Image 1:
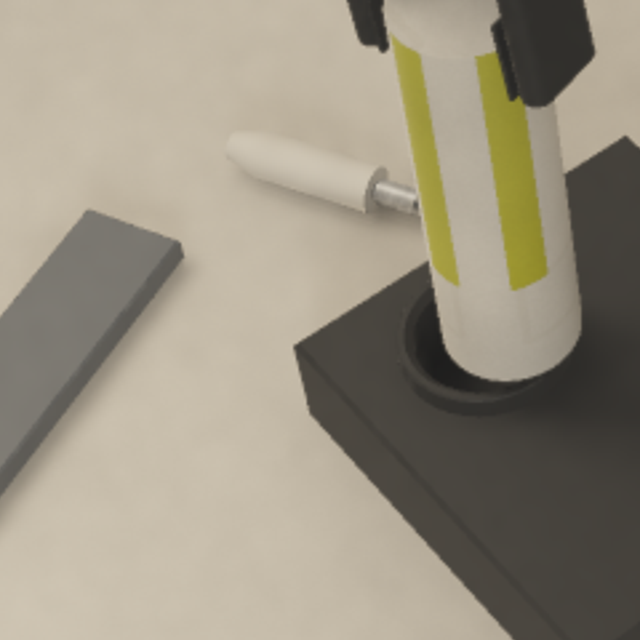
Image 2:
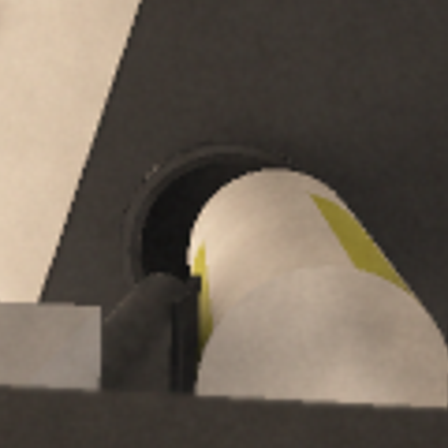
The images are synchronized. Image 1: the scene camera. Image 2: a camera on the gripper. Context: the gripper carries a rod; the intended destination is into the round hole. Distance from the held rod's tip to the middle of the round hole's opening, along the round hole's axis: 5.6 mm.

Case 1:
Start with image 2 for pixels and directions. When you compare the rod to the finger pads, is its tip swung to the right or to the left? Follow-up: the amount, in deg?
left, 7°

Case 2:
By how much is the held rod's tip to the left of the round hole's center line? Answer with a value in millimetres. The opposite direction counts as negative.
-7

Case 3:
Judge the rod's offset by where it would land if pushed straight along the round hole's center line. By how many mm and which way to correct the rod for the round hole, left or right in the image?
7 mm left
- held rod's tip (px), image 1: [512, 324]
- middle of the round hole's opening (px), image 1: [484, 328]
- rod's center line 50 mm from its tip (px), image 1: [485, 151]
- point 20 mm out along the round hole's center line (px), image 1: [473, 263]
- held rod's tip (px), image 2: [275, 255]
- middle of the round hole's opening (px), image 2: [228, 251]
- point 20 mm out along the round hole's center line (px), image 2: [232, 273]
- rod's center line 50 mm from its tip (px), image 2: [299, 319]
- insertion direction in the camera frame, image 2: [-0.09, -0.21, 0.97]
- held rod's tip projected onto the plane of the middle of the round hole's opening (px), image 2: [273, 250]
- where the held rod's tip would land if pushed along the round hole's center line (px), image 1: [515, 342]
